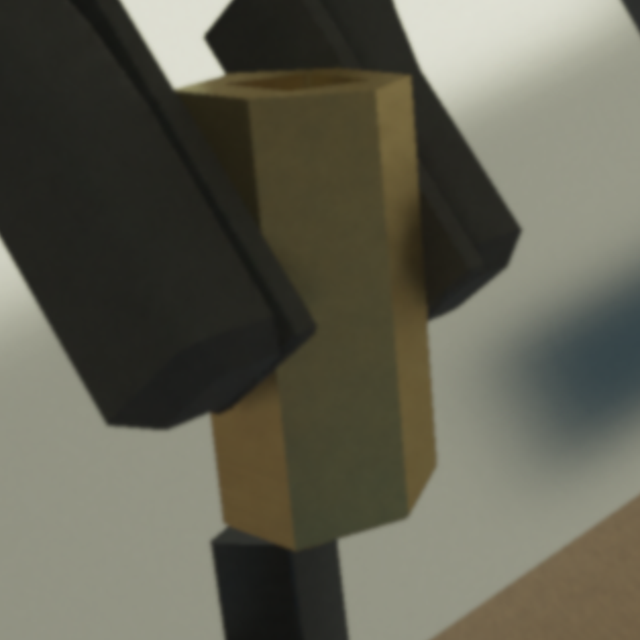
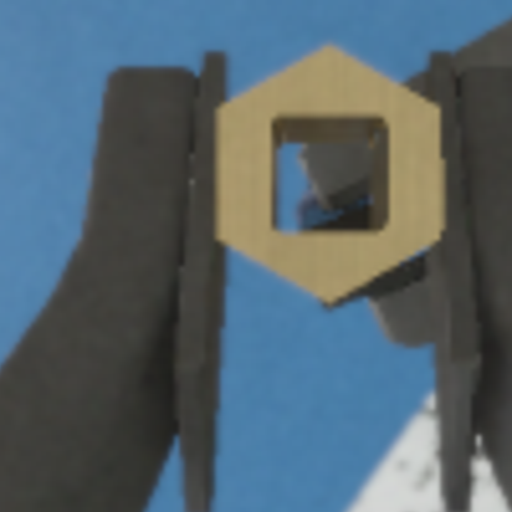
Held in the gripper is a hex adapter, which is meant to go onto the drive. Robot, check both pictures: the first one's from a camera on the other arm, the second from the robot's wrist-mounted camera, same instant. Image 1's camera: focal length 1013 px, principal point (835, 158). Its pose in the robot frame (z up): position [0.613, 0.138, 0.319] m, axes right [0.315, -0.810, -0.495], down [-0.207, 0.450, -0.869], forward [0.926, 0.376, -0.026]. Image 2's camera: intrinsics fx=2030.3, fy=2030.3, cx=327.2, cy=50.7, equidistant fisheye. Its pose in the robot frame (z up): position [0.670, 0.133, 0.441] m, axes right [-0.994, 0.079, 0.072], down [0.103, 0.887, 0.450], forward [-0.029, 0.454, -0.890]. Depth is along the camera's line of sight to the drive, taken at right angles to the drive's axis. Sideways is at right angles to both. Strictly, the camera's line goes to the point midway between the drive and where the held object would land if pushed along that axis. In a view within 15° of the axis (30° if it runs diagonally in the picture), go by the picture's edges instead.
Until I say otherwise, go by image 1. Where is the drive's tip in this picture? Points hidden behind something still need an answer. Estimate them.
(273, 521)
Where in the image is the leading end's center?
(336, 496)
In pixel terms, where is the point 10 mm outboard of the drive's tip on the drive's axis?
(257, 400)
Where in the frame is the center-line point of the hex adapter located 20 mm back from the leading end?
(313, 246)
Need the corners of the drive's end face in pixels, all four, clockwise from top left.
(206, 543), (259, 499), (335, 500), (289, 544)
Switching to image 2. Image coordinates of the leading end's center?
(325, 188)
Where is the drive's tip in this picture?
(348, 257)
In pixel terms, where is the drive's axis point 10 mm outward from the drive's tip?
(350, 264)
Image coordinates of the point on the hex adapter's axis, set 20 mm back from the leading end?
(327, 180)
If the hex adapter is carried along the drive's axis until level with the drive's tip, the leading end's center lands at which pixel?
(325, 188)
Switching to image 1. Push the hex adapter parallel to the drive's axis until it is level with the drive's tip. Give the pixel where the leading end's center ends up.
(339, 524)
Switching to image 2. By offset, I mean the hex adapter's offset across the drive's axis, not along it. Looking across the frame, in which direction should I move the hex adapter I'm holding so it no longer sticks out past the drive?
To the right.
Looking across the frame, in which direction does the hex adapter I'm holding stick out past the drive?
To the left.
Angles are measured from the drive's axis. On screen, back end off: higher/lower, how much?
Higher, 2°
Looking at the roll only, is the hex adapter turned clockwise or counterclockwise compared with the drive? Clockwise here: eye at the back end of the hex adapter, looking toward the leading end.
clockwise
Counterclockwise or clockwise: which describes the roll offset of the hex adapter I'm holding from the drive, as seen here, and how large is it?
Clockwise, 21°.
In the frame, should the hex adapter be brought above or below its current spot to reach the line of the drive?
Below
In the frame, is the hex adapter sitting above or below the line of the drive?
Above
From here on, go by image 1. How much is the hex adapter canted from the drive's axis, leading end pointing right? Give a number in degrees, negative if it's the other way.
-1
